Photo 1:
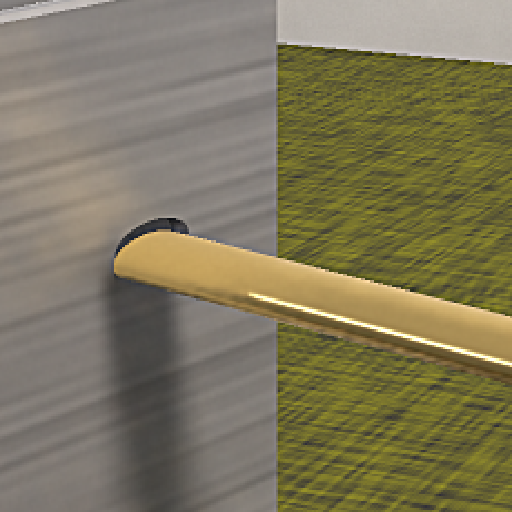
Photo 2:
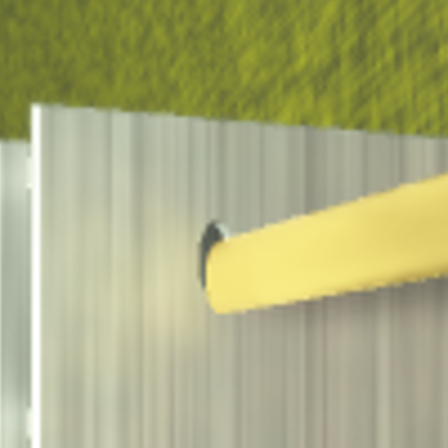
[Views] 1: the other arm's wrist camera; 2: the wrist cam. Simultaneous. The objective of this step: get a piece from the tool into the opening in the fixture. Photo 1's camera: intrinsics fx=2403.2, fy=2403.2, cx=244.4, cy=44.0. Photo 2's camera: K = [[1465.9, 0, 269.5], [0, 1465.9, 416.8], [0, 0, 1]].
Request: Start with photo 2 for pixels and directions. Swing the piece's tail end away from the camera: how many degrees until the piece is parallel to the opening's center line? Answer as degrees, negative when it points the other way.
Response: -1
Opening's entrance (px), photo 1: [152, 246]
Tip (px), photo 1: [148, 255]
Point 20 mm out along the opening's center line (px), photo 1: [388, 300]
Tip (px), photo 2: [220, 277]
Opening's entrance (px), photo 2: [216, 261]
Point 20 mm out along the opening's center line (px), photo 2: [296, 238]
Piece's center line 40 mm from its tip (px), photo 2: [424, 229]
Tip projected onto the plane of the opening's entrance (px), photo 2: [216, 278]
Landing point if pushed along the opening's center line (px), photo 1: [135, 251]
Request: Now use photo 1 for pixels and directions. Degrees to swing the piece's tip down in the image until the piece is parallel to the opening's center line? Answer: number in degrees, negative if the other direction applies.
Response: 1
